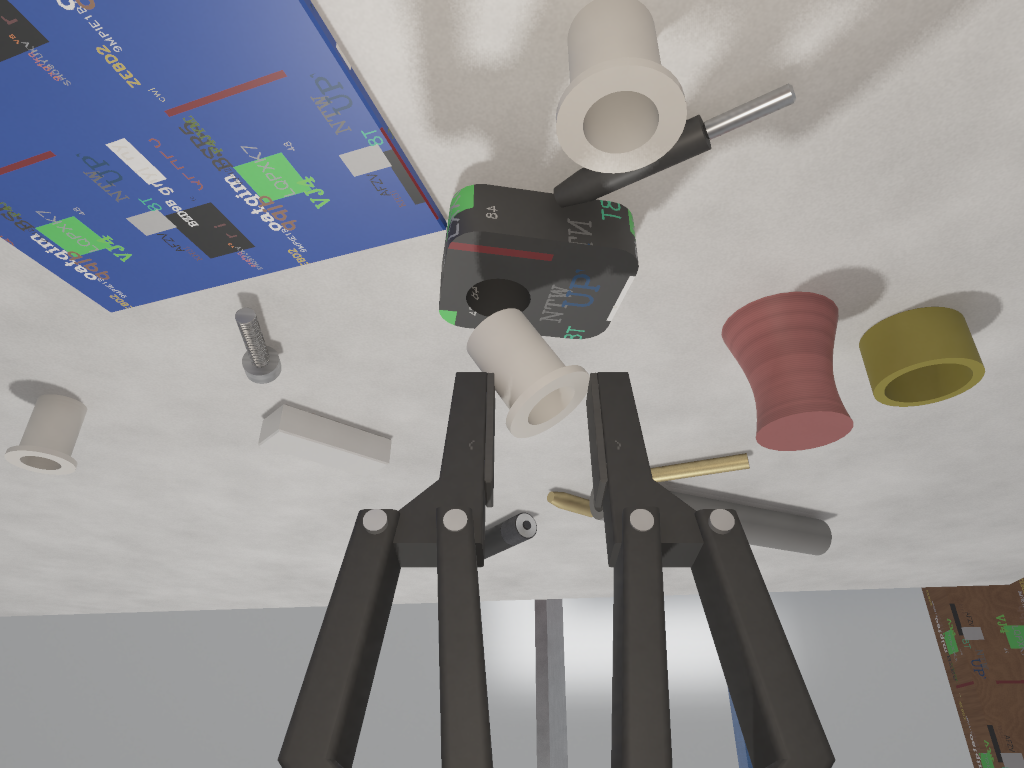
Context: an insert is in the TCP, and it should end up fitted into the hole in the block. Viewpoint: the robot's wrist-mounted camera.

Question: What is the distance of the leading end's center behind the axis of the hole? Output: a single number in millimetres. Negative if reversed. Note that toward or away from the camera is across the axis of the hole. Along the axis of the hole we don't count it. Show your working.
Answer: Leading end at (495,333), hole at (498,299)
Gap along the axis ≈ 13.2 mm
Pushed straight in, it lands at (496,290)
Its miss has a component of 9.0 px toward the viewer
Scale that way ≈ 2.4 px/mm
Offset = 9.0 / 2.4 = 3.8 mm
So: -3.8
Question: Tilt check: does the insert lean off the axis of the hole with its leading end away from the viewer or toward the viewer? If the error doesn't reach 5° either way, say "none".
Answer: none
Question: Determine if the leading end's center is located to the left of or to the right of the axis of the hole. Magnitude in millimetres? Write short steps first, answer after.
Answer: Leading end at (495,333), hole at (498,299)
Gap along the axis ≈ 13.2 mm
Pushed straight in, it lands at (496,290)
Its miss has a component of 2.2 px to the left
Scale that way ≈ 3.94 px/mm
Offset = 2.2 / 3.94 = 0.6 mm
So: 0.6 mm left
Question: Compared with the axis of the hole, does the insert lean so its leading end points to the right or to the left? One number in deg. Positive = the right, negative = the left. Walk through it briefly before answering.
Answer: Leading end at (495,333)
20 mm back along its center line: (541,393)
If it were straight, that would be at (494,406)
The difference has a component of 47.4 px to the right
At about 4.38 px/mm, that's 47.4 / 4.38 = 10.8 mm
Its back end leans asin(10.8 / 20) = 33° that way, so its leading end points to the left
So: -33
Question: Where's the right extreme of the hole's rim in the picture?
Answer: (530,299)
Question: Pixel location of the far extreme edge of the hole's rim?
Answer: (498,317)
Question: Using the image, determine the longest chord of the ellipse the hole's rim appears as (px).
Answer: 65
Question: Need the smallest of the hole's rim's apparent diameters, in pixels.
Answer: 39
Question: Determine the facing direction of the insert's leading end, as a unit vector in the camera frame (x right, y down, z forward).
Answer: [-0.54, -0.72, 0.44]
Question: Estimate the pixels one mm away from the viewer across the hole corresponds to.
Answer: 2.4
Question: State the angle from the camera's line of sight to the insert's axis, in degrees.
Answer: 60
